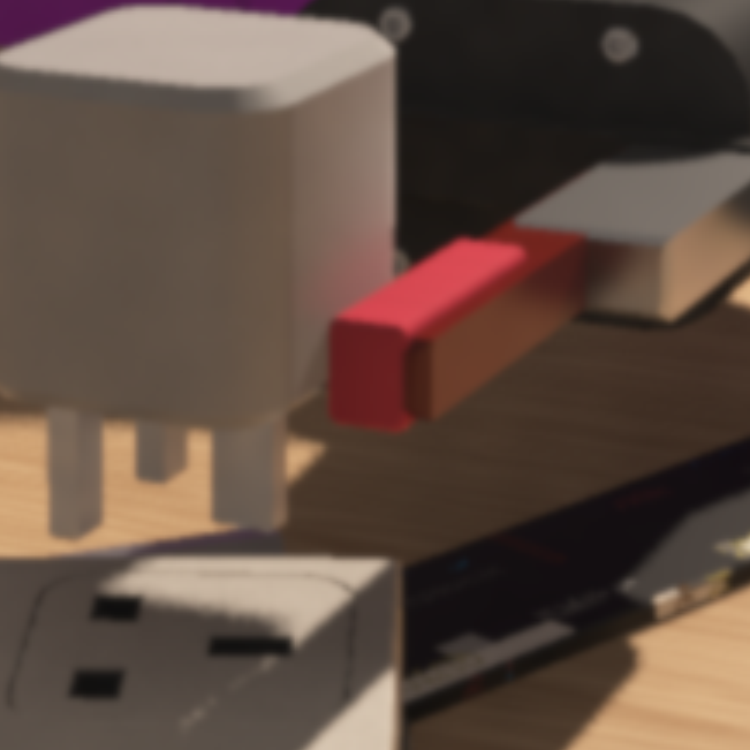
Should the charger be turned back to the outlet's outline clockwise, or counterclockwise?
counterclockwise
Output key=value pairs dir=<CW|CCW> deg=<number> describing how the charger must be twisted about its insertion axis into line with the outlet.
dir=CCW deg=22
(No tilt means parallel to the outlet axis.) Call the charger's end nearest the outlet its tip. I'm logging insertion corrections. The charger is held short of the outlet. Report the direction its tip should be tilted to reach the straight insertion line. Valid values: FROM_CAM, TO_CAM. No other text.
FROM_CAM
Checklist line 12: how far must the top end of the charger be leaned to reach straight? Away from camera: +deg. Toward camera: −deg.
-2°
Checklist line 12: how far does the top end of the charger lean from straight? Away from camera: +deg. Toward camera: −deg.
2°
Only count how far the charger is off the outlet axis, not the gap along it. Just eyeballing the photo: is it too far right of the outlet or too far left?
It's too far right.
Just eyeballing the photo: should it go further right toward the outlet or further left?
It should go further left.
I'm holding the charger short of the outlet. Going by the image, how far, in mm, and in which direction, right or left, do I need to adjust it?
0.8 mm, left
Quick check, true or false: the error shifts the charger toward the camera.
False
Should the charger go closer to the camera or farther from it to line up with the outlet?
Closer
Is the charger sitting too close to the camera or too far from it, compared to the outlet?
Too far
